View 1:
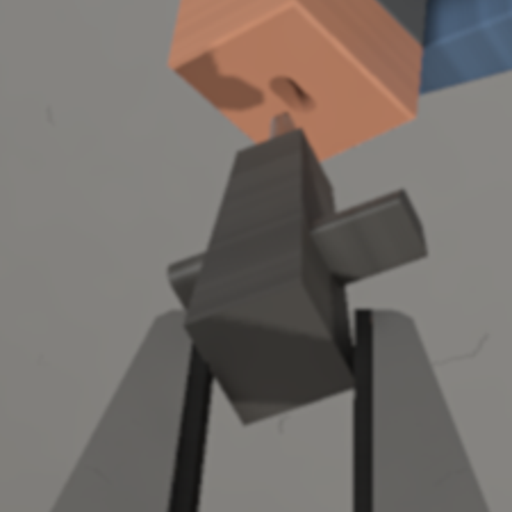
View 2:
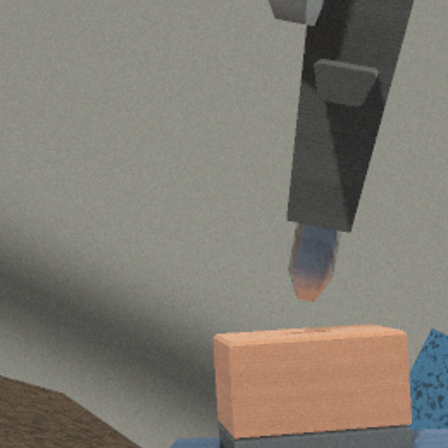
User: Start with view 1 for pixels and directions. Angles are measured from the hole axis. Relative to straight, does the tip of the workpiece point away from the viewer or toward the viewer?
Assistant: away
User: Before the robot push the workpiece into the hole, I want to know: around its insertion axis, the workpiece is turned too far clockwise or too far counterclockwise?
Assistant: Too far clockwise
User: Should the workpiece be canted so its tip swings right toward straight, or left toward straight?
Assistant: Right
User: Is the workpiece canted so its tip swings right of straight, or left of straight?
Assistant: Left
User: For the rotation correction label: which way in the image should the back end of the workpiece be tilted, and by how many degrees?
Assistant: Left, 2.0°
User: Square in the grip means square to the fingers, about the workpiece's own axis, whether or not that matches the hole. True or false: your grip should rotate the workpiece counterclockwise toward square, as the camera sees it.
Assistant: False
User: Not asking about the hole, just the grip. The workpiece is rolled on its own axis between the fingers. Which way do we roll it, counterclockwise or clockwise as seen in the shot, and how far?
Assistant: Clockwise, 23.6°
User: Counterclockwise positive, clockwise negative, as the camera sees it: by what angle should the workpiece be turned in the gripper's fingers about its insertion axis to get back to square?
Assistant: -23.6°
